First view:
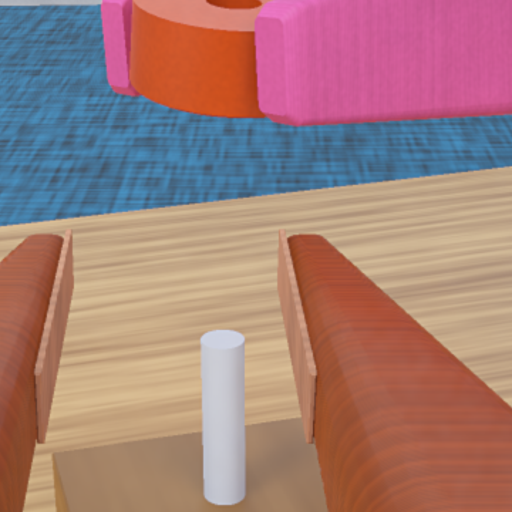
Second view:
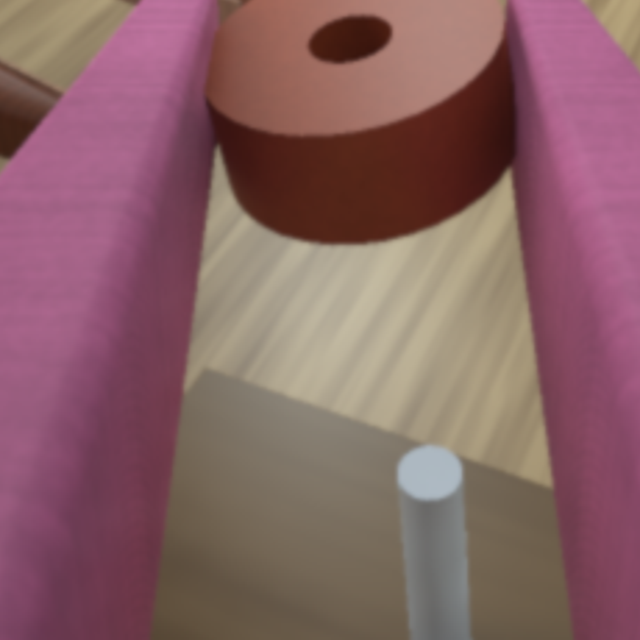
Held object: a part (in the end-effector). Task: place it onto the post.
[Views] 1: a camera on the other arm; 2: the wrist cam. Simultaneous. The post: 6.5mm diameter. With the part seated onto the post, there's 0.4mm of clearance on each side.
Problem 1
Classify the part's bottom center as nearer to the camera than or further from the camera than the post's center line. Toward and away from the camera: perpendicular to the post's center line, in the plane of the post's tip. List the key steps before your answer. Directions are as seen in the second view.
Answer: The second view: bottom at (374, 144), post at (429, 472)
The first view: bottom at (227, 84), post at (222, 339)
Let g be the gap along the axis, d the offset away from the second view's camera, and s the offset to the right in the second view
s ≈ -3.0 mm
In the second view it looks 26.3 mm out along the axis: 0.65 g + 0.76 d + 0.01 s = 26.3
In the first view it looks 33.8 mm out along the axis: 0.9 g - 0.3 d + 0.32 s = 33.8
Solving: g = 39.0 mm, d = 1.3 mm
Final answer: further
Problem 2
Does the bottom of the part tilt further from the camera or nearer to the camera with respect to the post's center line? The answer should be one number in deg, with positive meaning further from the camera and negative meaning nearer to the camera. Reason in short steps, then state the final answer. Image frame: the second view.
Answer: Bottom at (374, 144)
10 mm back along its center line: (352, 49)
If it were straight, that would be at (366, 47)
The difference has a component of 0.3 px nearer to the camera
At about 6.42 px/mm, that's 0.3 / 6.42 = 0.0 mm
Its upper end leans asin(0.0 / 10) = 0° that way
Final answer: 0
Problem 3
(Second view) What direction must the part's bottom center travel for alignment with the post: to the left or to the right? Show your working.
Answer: Bottom at (374, 144), post at (429, 472)
Gap along the axis ≈ 39.1 mm
Pushed straight on, it lands at (399, 464)
Its miss has a component of 29.7 px to the left
Scale that way ≈ 10.04 px/mm
Offset = 29.7 / 10.04 = 3.0 mm
Final answer: right
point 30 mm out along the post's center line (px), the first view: (219, 143)
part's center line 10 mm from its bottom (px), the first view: (233, 10)
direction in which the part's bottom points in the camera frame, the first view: [-0.05, 0.88, 0.46]
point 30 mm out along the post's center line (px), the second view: (413, 233)
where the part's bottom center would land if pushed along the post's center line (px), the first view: (230, 348)
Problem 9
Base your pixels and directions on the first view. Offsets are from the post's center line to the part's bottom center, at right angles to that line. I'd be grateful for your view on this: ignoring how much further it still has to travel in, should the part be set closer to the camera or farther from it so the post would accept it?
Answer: farther
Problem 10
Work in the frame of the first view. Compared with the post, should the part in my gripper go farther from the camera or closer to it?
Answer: It should go farther from the camera.
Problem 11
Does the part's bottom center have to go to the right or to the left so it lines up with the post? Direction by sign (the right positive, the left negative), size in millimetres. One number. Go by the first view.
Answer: -1.1
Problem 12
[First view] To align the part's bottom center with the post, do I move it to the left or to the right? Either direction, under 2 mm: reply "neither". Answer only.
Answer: neither
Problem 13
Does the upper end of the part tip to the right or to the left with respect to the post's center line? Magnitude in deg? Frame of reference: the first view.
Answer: 5° right
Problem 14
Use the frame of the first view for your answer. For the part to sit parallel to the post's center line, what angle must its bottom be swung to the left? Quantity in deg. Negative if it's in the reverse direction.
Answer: -5
